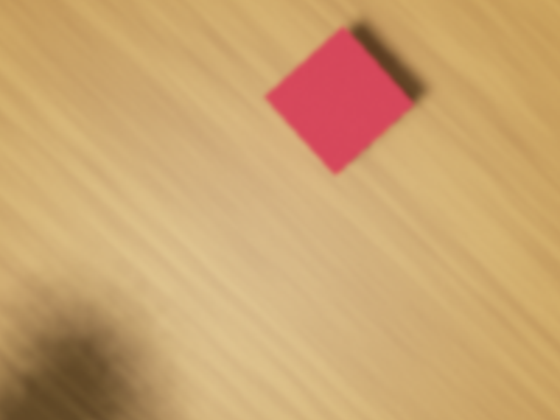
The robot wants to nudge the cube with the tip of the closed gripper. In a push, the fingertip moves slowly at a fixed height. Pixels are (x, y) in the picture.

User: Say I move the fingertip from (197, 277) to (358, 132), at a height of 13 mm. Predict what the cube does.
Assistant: It slides, and turns counterclockwise by about 45° (seen from above).
